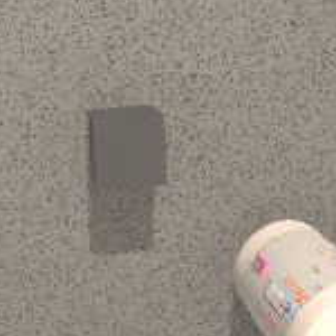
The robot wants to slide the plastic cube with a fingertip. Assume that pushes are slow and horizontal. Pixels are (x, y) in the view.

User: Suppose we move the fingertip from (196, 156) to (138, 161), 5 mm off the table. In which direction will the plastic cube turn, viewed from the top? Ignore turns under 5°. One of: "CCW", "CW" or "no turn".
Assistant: CW
